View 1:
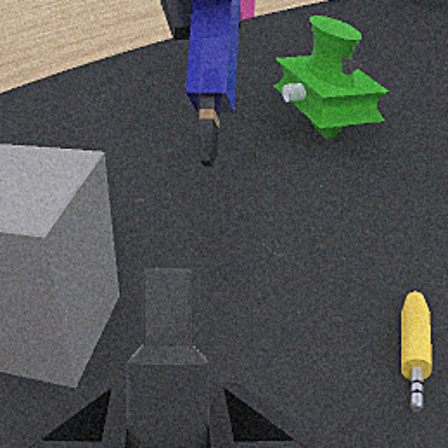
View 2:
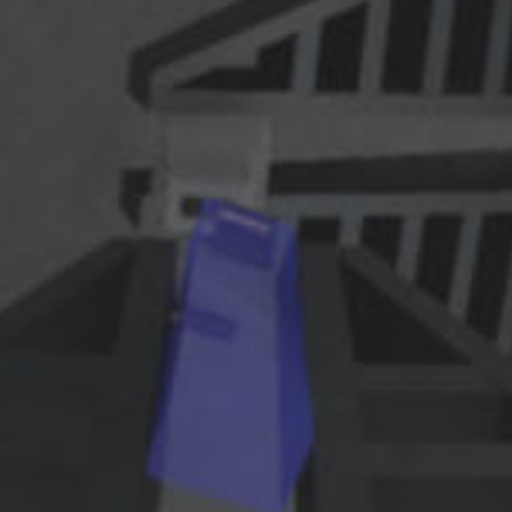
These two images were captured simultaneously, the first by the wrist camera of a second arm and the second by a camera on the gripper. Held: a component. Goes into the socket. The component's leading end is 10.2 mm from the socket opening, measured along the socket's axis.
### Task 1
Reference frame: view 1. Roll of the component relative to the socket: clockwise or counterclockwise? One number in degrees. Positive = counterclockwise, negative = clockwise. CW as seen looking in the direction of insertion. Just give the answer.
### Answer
-13

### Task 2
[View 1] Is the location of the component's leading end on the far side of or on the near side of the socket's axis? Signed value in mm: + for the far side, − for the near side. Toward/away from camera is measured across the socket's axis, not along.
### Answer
-2.5

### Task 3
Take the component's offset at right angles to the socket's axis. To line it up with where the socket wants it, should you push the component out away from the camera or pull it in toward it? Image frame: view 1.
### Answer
Push out

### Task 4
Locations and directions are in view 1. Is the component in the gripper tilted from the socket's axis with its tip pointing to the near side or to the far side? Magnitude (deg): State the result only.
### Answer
near side, 1 degree

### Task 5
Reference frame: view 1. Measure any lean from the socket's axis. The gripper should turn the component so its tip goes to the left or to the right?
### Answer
So the tip goes to the right.

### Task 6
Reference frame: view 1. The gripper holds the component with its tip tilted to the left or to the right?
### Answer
The tip is tilted to the left.

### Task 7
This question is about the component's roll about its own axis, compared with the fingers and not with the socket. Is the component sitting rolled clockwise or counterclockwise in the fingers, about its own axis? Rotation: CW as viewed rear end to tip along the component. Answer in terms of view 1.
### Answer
clockwise

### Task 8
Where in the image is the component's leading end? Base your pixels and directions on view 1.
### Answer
[206, 163]

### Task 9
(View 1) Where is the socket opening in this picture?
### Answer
[167, 269]

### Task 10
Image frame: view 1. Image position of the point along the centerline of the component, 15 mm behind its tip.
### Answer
[215, 25]

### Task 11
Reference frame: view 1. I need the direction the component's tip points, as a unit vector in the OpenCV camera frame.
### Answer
[-0.08, 1.00, 0.00]

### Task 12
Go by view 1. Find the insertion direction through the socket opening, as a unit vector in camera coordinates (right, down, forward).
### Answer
[0.00, 1.00, 0.01]

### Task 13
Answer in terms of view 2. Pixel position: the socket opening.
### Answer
[205, 208]

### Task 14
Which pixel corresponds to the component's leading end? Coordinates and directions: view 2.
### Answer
[242, 211]

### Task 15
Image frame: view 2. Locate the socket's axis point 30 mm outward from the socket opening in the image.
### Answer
[185, 390]

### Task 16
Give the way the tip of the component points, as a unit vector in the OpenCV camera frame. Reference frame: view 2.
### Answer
[0.05, -0.14, 0.99]

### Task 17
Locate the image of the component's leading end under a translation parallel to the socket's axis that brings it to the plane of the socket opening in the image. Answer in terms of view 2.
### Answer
[243, 166]

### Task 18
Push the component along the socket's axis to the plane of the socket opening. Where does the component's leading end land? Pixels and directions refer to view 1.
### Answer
[207, 268]
